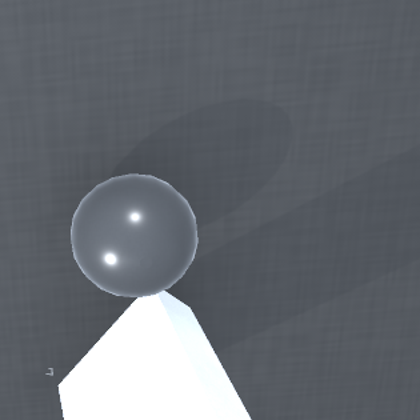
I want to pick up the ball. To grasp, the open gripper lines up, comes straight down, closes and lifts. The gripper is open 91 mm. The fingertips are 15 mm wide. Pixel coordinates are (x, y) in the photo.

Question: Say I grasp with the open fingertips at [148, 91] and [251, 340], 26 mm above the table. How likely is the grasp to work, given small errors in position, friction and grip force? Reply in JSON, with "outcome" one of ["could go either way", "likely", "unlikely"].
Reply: {"outcome": "unlikely"}
